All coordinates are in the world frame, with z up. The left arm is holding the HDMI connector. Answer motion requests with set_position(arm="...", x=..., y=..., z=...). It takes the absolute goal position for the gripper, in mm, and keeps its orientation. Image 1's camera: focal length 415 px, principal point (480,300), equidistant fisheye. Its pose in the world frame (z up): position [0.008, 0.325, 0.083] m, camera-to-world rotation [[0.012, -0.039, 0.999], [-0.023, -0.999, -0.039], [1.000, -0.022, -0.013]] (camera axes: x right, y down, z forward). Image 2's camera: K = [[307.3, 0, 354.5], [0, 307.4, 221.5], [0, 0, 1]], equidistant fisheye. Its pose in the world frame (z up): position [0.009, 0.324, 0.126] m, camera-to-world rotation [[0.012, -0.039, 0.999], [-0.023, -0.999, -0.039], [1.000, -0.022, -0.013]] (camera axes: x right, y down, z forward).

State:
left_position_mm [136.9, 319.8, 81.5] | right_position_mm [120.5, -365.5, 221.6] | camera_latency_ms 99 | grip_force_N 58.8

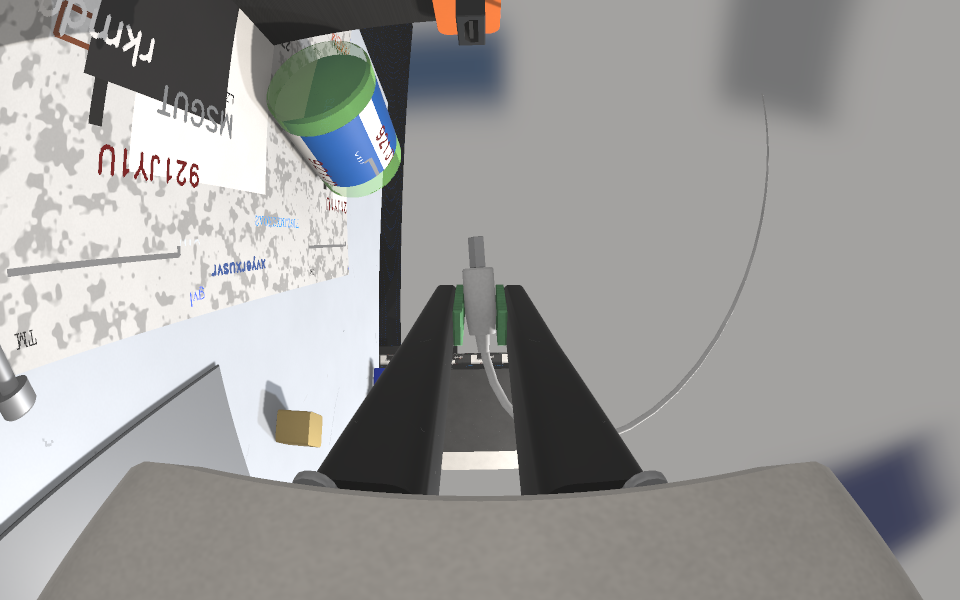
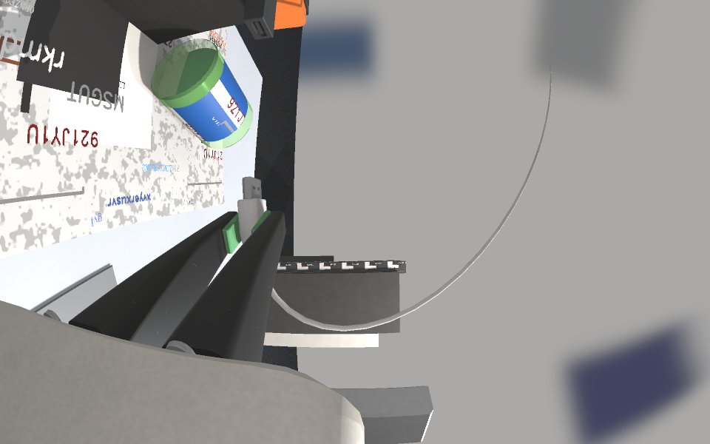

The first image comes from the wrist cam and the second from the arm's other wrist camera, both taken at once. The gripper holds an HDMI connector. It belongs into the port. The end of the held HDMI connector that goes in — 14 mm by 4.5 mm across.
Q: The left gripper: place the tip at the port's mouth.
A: set_position(arm="left", x=137.0, y=393.0, z=81.5)
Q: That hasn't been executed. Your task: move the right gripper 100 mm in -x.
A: set_position(arm="right", x=20.5, y=-365.5, z=221.6)
